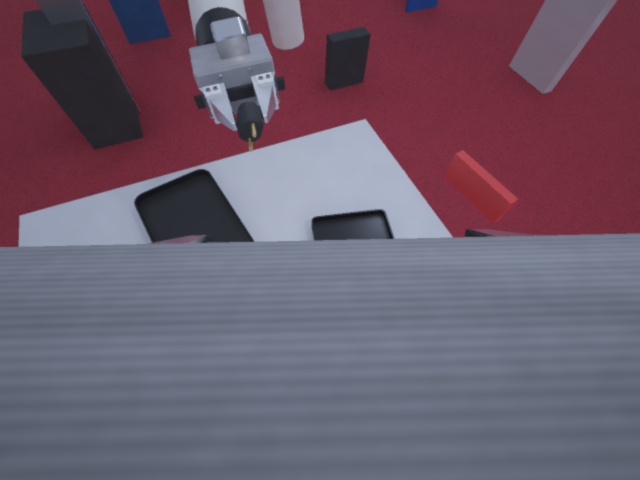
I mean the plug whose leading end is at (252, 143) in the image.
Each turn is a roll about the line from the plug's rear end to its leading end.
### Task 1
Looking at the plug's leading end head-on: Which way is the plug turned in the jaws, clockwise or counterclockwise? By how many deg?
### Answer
Clockwise, 22°

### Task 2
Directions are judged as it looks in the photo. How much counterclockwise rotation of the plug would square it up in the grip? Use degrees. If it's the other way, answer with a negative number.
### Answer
22
